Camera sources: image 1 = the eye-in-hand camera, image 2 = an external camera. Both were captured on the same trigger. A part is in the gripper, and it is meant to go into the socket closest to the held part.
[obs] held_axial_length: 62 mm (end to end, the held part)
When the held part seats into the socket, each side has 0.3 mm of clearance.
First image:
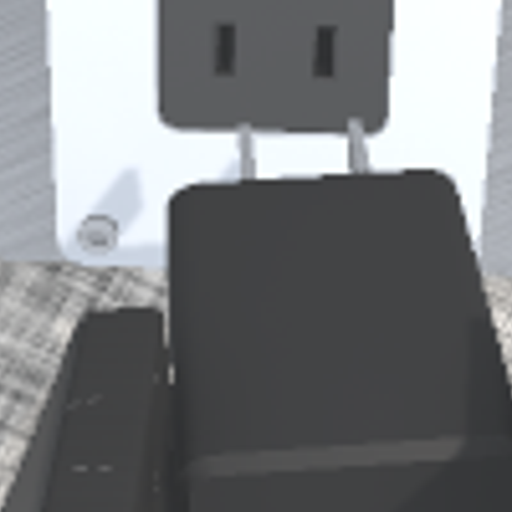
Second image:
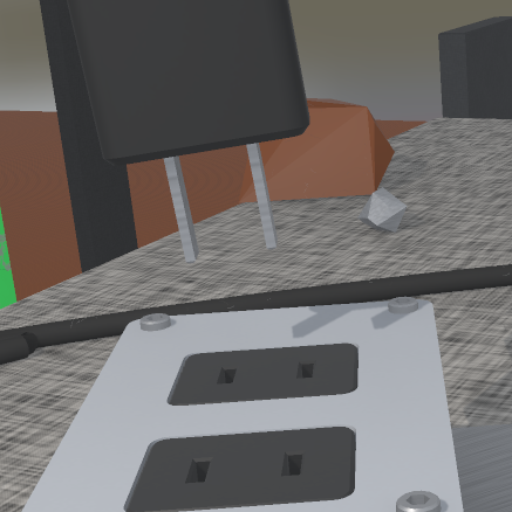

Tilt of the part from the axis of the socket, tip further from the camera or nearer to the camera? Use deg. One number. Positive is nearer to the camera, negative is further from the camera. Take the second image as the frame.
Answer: 4

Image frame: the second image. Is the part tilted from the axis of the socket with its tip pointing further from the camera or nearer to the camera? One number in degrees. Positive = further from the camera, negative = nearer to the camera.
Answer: -4

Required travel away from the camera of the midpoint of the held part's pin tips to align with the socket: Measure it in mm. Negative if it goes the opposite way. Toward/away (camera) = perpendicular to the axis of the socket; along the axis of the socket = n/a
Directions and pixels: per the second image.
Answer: -2.6

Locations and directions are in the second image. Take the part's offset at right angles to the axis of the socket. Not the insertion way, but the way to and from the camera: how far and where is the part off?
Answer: 2.6 mm too far from the camera

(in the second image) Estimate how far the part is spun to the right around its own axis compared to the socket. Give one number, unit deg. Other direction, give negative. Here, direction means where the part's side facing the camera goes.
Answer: 3

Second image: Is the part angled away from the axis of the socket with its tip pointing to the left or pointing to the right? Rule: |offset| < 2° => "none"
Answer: right
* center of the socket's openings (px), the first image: (274, 52)
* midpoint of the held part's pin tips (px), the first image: (299, 144)
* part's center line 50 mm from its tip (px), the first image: (342, 430)
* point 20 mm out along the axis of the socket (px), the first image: (269, 127)
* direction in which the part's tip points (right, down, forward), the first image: [-0.08, -0.54, 0.84]
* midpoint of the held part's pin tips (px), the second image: (233, 252)
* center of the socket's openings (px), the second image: (267, 371)
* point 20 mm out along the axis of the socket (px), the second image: (254, 253)
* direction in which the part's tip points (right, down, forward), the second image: [0.15, 0.95, 0.27]
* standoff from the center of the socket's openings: 19.9 mm
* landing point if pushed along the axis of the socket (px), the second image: (246, 368)
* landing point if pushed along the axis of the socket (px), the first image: (302, 67)

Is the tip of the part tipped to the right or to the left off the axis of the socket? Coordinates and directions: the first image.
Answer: left

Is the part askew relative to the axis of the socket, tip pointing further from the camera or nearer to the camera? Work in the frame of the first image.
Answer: nearer

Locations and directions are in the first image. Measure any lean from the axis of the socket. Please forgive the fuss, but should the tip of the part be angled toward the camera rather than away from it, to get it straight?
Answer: No
